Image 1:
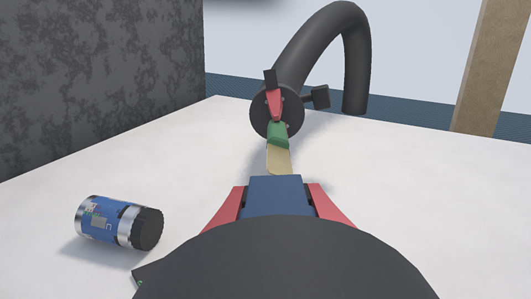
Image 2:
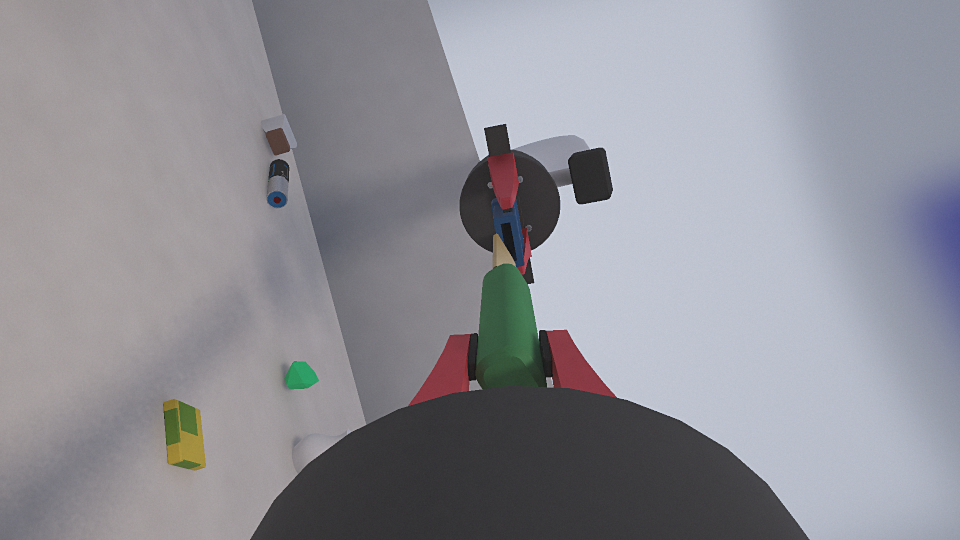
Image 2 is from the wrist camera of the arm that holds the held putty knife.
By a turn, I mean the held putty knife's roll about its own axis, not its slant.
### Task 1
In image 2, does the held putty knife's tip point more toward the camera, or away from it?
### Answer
away
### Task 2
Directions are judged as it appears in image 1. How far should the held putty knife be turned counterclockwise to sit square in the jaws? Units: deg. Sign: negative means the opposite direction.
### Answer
+28
